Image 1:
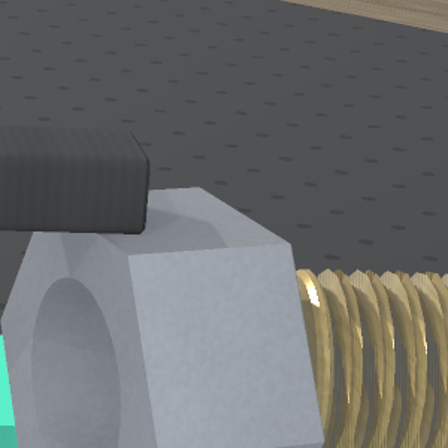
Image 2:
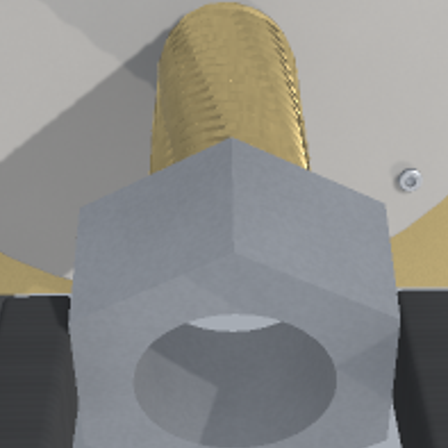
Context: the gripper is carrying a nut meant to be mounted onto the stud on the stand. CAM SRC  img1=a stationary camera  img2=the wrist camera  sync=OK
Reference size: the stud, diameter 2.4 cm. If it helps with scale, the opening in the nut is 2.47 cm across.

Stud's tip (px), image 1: (294, 366)
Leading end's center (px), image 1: (231, 370)
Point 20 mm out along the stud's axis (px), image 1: (128, 362)
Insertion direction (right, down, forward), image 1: [0.99, 0.04, 0.13]
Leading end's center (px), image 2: (233, 267)
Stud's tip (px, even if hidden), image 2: (231, 226)
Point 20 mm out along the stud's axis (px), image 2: (233, 299)
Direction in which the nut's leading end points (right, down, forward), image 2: [-0.01, -0.71, 0.70]
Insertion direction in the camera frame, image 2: [-0.01, -0.49, 0.87]
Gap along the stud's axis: 0.0080 m
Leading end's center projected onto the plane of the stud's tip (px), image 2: (232, 239)
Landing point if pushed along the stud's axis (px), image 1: (297, 371)
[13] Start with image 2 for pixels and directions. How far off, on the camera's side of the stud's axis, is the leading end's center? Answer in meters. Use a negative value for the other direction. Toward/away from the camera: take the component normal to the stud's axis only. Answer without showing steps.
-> -0.0019
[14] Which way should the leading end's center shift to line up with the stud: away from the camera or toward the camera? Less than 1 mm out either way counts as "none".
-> Toward
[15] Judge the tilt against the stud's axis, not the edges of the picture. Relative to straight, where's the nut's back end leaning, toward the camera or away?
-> It's leaning away from the camera.
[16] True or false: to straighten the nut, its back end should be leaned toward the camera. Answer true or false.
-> true
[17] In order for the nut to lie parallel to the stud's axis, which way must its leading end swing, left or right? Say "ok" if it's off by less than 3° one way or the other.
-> ok
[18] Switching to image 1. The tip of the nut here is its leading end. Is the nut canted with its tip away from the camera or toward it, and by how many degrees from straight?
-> Tip away from the camera, 15.0°
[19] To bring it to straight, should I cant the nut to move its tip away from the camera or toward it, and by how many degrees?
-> Tip toward the camera, 15.0°
